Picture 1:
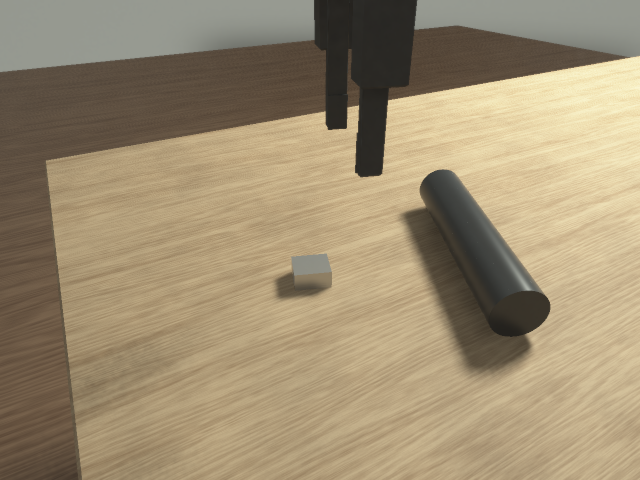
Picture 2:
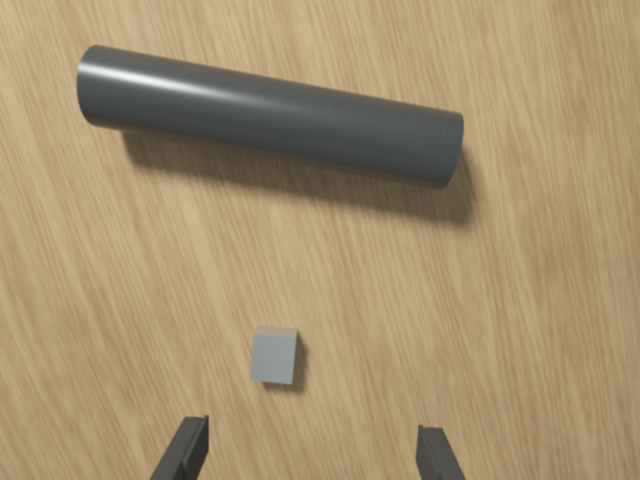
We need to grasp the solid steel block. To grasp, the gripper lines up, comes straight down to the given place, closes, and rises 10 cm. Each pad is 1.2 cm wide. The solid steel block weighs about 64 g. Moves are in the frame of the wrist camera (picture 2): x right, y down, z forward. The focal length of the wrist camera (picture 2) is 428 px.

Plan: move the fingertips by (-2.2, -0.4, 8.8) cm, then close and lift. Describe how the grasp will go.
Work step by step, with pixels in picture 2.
Open fingertips: (211, 348) and (335, 353)
Their height above the table: 2.1 cm
Way in: clear.
Between the pads: nothing. They close 0.7 cm short of it.
Answer: The fingers miss it, and close on air.
